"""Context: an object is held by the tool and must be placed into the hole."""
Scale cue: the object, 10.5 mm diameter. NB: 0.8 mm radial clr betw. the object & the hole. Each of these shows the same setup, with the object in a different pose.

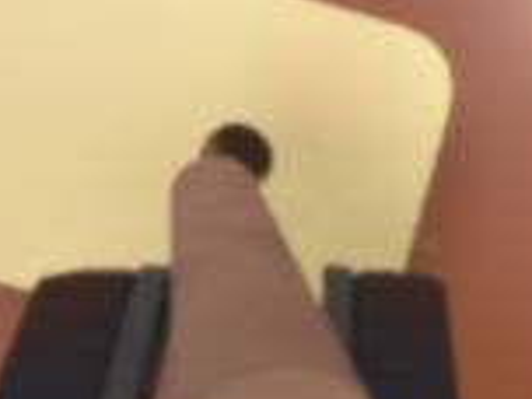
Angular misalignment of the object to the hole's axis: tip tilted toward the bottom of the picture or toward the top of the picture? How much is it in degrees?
0°
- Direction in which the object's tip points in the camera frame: [-0.27, -0.19, 0.94]

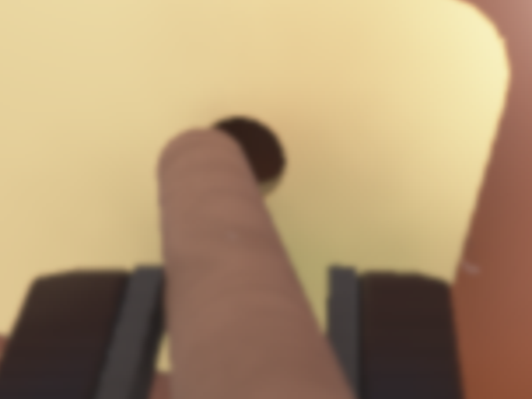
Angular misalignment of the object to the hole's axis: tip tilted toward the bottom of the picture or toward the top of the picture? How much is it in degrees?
Up, 5°
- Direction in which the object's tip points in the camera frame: [-0.29, -0.26, 0.92]

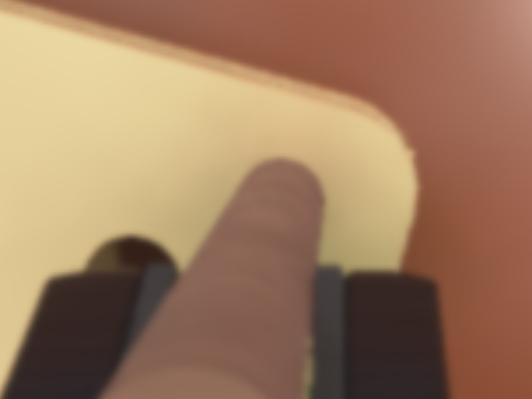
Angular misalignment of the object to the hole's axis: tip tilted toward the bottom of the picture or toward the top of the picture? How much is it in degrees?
0°
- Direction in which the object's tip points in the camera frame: [-0.12, -0.18, 0.98]

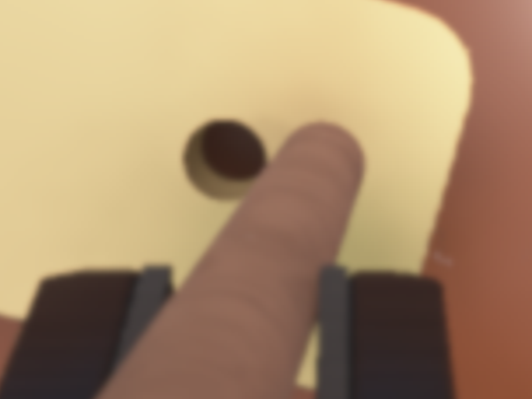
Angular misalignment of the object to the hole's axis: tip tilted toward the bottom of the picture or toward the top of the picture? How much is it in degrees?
Up, 6°
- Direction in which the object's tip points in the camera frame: [-0.02, -0.28, 0.96]

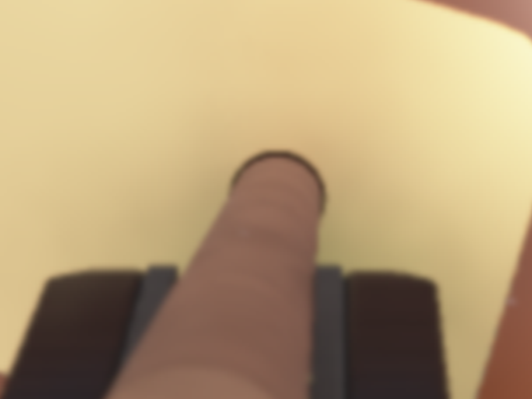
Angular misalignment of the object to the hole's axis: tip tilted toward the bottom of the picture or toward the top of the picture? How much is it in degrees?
0°
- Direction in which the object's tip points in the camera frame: [-0.12, -0.18, 0.98]

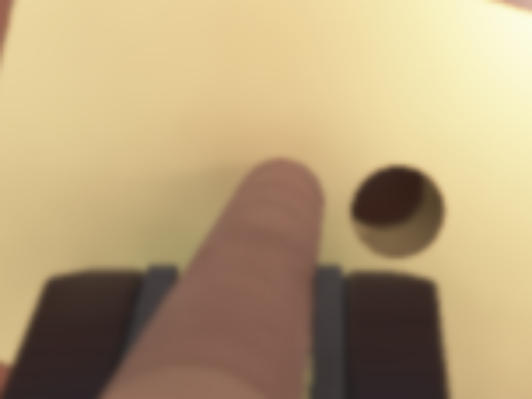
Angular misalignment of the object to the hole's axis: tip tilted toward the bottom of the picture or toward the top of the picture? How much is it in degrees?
0°
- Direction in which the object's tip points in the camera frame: [-0.12, -0.18, 0.98]

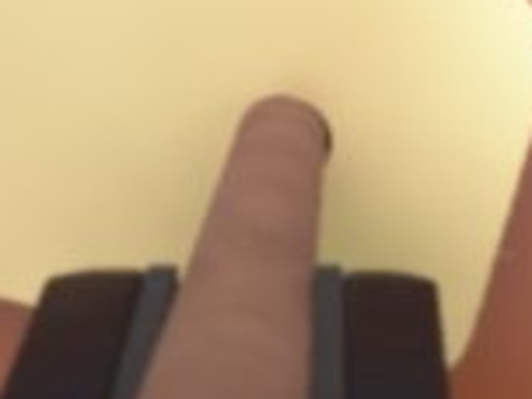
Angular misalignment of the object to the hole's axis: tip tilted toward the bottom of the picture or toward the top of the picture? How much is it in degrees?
Up, 10°
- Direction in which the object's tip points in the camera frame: [-0.11, -0.35, 0.93]
